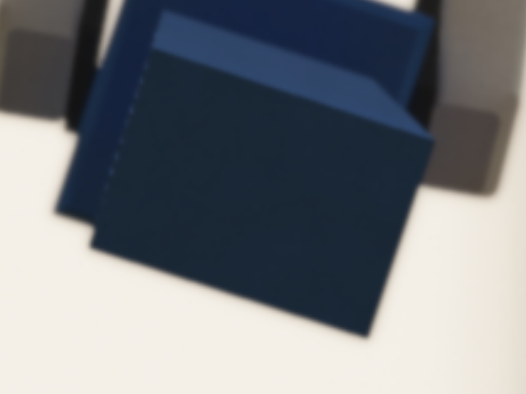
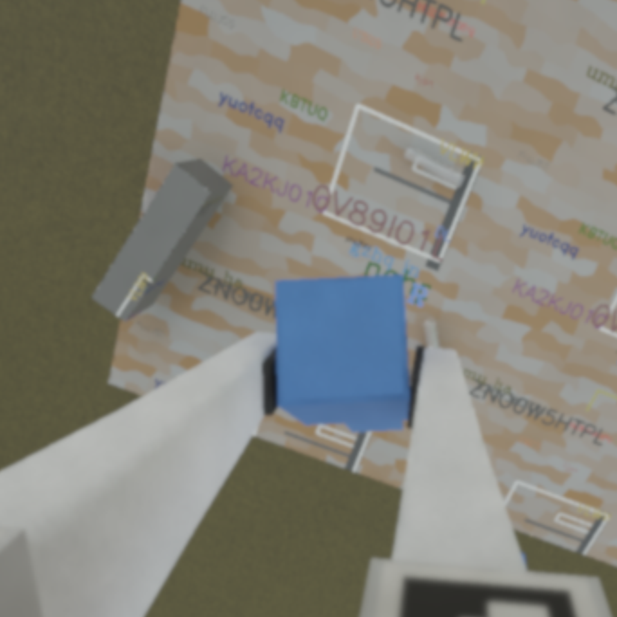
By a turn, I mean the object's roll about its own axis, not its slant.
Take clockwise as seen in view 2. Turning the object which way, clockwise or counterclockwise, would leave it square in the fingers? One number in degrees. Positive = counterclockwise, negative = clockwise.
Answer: -8.3
